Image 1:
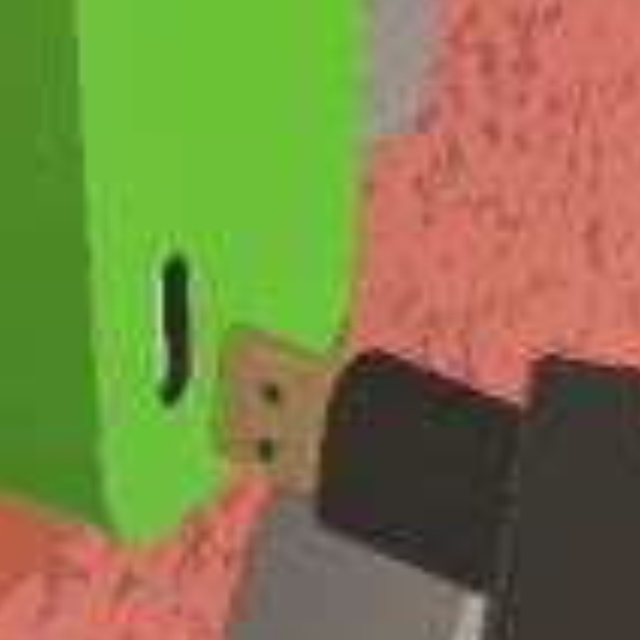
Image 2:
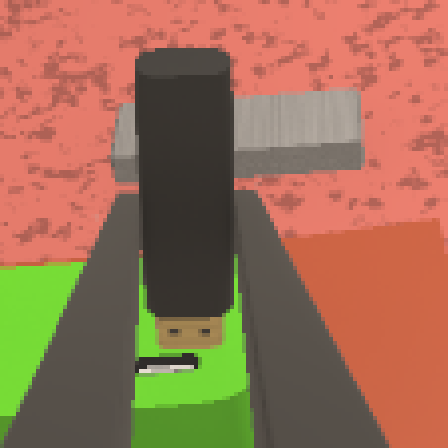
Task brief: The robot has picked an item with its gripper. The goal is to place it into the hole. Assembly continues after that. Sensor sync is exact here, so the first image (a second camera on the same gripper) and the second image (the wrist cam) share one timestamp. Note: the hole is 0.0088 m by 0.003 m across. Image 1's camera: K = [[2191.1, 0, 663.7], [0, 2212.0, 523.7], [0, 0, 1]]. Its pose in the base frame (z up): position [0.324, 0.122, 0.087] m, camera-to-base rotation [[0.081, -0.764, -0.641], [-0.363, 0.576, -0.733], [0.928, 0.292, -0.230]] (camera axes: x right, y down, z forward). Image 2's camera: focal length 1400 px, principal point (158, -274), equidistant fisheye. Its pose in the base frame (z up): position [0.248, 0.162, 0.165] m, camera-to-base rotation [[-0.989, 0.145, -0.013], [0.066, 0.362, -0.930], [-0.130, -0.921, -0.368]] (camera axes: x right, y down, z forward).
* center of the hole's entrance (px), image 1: (173, 331)
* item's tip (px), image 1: (224, 387)
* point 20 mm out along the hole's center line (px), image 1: (526, 442)
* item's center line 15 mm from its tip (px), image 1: (479, 493)
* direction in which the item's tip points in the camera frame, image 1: [-0.91, -0.37, 0.17]
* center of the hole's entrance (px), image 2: (165, 364)
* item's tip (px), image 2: (190, 342)
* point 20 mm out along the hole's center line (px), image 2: (143, 250)
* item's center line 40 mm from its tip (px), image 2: (183, 87)
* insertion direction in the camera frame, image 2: [0.13, 0.92, 0.37]
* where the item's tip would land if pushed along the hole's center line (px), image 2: (192, 354)
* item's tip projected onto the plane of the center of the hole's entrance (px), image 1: (187, 375)

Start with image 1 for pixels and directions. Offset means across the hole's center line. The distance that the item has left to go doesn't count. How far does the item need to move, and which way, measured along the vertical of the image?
1.9 mm toward the top

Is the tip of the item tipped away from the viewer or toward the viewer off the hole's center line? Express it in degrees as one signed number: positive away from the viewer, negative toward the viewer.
-3.2

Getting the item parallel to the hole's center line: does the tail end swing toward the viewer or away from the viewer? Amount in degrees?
toward, 3.2°

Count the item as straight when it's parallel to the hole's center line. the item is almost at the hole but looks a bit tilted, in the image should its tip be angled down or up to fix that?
its tip should be angled down.

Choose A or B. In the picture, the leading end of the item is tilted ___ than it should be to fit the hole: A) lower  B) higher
B

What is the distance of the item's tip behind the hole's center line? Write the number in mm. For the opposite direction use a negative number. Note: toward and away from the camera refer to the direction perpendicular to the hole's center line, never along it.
3.0

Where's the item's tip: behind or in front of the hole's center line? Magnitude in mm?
behind, 3.0 mm

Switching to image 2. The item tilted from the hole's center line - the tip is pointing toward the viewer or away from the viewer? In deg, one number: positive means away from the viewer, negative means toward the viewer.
1.0
